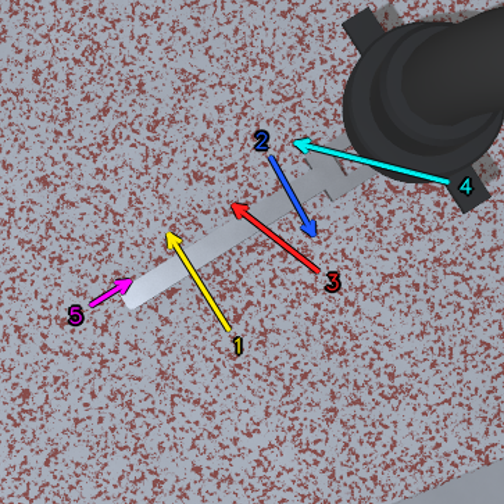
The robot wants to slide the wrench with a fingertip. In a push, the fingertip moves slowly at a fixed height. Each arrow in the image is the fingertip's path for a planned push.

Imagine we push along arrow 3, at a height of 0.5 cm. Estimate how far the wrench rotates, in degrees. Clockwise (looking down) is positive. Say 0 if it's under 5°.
0

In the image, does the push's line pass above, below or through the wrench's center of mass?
Through it

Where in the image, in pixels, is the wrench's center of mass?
(255, 219)

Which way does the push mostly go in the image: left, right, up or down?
left

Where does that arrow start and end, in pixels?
From (317, 271) to (234, 205)
